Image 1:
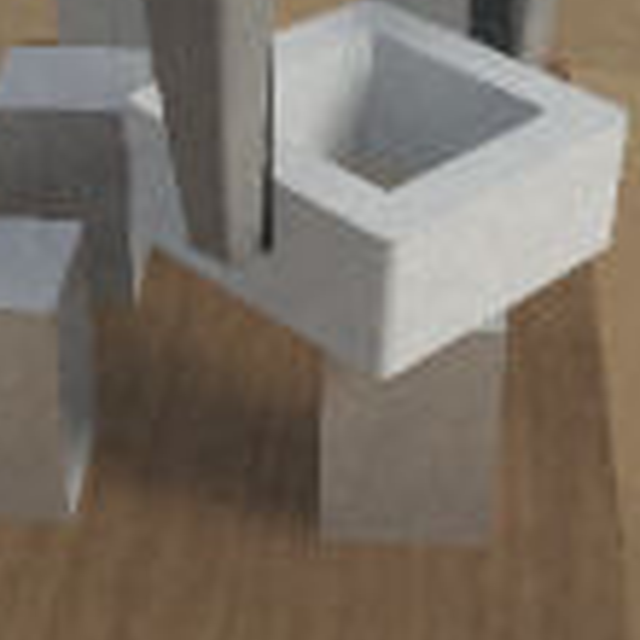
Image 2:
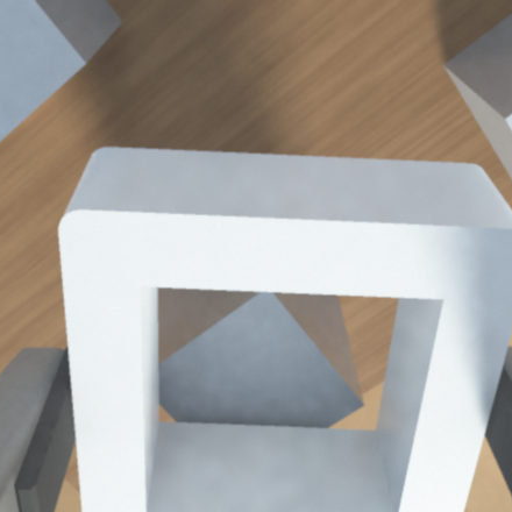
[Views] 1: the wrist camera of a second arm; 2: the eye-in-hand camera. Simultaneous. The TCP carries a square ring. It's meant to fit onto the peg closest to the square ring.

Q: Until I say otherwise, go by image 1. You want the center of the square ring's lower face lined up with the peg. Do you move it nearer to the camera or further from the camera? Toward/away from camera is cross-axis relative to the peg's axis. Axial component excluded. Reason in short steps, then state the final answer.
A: Image 1: leading end at (371, 235), peg at (416, 279)
Image 2: leading end at (275, 330), peg at (251, 393)
Let g be the gap along the axis, d the offset away from image 1's camera, and s the offset to the right in image 1
s ≈ -6.7 mm
In image 1 it looks 6.2 mm out along the axis: 0.85 g + 0.53 d + 0.01 s = 6.2
In image 2 it looks -8.9 mm out along the axis: 0.51 g - 0.52 d + 0.68 s = -8.9
Solving: g = 1.3 mm, d = 9.7 mm
Answer: nearer
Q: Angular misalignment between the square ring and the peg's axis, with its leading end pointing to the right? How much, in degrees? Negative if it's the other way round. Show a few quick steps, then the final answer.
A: Leading end at (371, 235)
20 mm back along its center line: (379, 114)
If it were straight, that would be at (374, 112)
The difference has a component of 4.9 px to the right
At about 7.14 px/mm, that's 4.9 / 7.14 = 0.7 mm
Its rear end leans asin(0.7 / 20) = 2° that way, so its leading end points to the left
Answer: -2
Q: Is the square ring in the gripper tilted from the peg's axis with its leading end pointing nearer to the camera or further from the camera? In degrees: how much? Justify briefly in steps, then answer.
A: If it were straight, the square ring would be seen about 60° from end-on
It's seen about 58° from end-on
Its rear end leans 60 - 58 = 2° nearer to the camera, so its leading end points further from the camera
Answer: further, 2 degrees
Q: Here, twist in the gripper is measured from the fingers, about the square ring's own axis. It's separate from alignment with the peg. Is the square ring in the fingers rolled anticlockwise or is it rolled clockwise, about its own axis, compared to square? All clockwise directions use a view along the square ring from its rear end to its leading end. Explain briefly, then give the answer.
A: Across its leading end, its midline runs from (250, 169) to (506, 309)
Square in the fingers, that would run from (244, 171) to (512, 305)
So it's rolled about 3° clockwise
Answer: clockwise
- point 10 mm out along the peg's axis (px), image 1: (419, 218)
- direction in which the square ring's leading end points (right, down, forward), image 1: [-0.02, 0.81, 0.58]
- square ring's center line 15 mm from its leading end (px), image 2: (279, 387)
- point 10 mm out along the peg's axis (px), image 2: (252, 428)
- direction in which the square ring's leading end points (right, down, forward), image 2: [0.01, -0.58, 0.82]
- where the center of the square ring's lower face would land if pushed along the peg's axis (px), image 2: (275, 326)
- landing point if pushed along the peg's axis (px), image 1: (371, 243)
